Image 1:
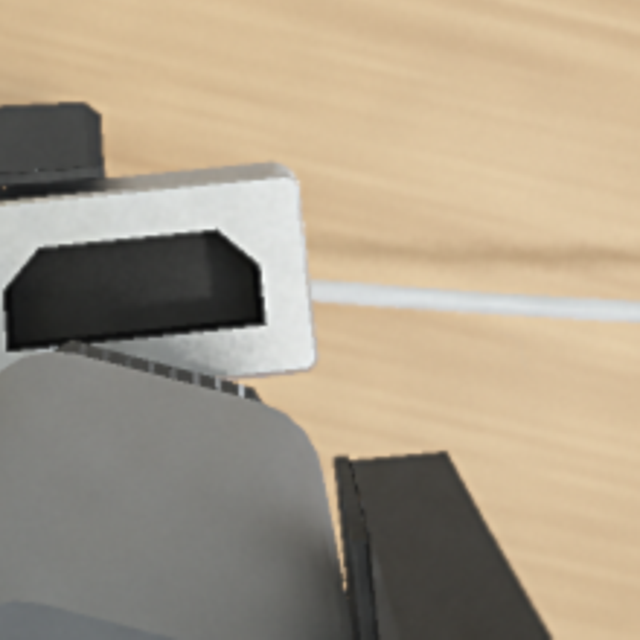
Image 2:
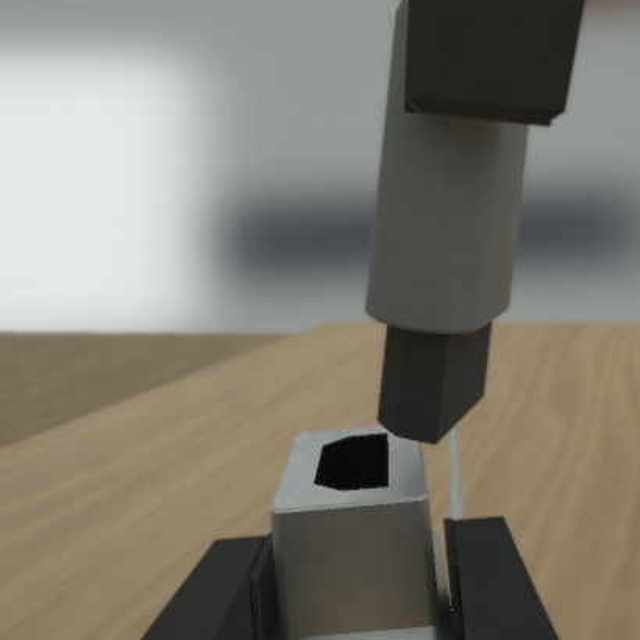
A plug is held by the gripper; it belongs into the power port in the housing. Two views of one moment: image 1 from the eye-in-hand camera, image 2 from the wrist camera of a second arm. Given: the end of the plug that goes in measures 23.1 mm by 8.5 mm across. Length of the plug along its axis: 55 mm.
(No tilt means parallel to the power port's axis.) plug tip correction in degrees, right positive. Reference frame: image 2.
11
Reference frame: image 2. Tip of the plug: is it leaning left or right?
Left.
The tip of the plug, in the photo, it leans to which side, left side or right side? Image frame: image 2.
left
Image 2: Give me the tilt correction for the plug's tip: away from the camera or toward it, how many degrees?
Toward the camera, 4°
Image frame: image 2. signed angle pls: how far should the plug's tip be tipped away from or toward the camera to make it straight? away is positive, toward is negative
-4°
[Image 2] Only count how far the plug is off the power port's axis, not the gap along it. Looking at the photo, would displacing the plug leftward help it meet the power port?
Yes
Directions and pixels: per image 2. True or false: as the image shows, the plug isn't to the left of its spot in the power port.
True
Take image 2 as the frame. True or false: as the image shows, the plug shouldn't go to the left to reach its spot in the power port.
False
